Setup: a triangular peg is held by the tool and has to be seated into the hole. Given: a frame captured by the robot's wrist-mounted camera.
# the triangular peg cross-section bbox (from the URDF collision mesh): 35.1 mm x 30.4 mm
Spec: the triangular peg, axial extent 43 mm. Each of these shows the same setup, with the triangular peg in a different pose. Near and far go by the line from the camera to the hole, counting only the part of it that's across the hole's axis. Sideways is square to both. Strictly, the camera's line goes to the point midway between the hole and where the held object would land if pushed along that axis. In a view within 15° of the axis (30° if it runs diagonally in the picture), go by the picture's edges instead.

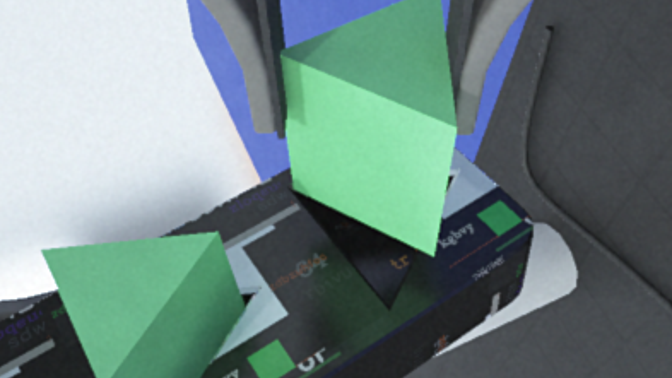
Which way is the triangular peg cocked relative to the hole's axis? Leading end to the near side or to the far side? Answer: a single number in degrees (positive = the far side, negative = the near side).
6

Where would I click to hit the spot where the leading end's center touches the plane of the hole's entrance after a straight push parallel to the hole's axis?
(385,217)

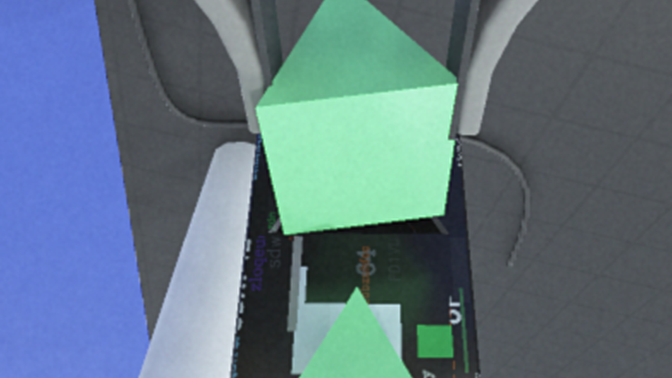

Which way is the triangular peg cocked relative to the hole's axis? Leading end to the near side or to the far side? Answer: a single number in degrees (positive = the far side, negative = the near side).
-2

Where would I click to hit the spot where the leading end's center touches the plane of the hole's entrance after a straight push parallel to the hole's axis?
(358,219)

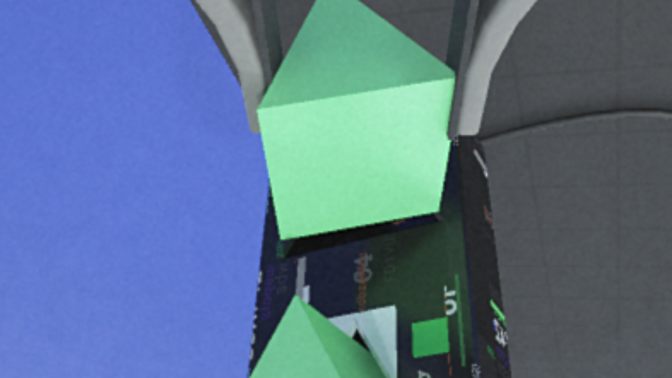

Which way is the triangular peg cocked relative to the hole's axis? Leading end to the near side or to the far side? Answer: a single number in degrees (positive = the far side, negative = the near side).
16

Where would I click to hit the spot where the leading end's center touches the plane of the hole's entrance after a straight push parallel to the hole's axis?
(372,211)

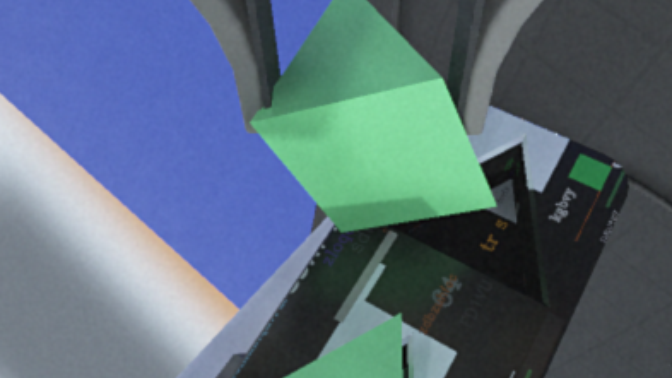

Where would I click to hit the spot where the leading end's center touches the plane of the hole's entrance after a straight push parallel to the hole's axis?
(414,192)

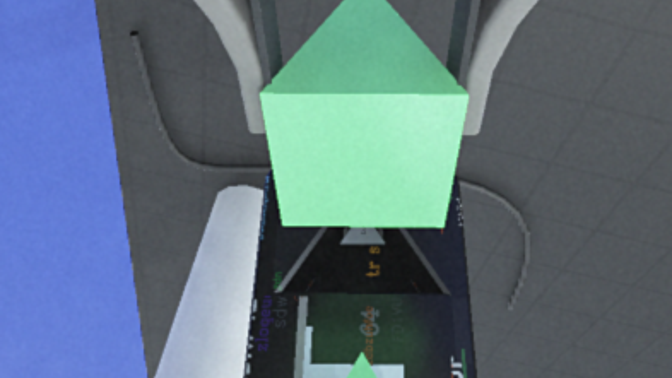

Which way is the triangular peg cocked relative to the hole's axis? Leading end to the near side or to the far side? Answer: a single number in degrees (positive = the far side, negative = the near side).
0

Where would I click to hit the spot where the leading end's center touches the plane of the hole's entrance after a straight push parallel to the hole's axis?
(362,248)

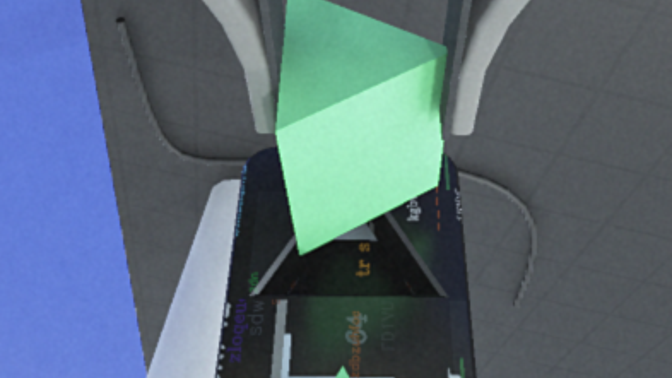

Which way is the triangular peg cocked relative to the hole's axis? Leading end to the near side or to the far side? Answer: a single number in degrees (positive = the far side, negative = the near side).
0

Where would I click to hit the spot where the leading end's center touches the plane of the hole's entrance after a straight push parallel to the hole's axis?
(349,211)

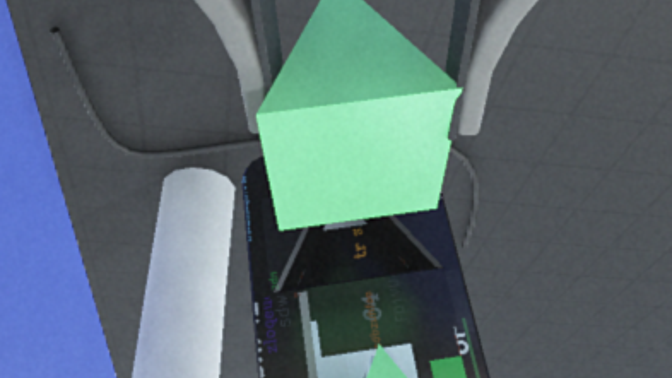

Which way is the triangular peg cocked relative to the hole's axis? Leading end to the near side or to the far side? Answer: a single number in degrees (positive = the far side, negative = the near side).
0

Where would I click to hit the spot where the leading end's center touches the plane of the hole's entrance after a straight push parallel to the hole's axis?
(351,236)
